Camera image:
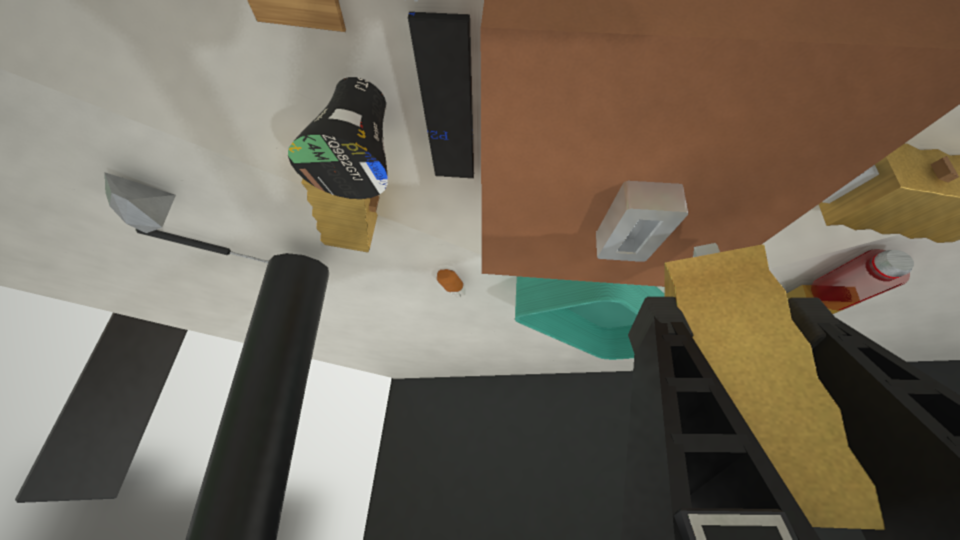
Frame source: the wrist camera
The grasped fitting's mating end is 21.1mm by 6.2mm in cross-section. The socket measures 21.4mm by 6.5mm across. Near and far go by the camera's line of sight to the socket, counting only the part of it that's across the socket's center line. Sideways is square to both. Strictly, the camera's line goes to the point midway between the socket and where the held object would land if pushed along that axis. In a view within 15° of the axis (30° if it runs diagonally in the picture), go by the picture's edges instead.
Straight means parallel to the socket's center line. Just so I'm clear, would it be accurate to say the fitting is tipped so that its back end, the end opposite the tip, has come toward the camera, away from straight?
Yes

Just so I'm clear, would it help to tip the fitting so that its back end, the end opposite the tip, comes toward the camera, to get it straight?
No

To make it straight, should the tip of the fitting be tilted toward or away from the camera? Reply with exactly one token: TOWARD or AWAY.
TOWARD

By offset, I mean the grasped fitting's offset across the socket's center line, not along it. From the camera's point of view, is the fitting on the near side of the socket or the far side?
The far side.

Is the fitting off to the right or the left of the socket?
It's off to the right.

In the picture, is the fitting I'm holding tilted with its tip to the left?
Yes

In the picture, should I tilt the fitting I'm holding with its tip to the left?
No

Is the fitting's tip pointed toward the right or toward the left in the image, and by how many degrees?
Toward the left, 6.3°

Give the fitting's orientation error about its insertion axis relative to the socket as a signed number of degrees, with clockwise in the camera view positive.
-23.3°

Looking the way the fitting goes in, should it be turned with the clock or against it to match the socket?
With it

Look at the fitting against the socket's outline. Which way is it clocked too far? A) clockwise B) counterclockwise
B

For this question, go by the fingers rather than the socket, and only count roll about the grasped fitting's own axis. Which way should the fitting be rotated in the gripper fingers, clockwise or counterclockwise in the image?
Clockwise
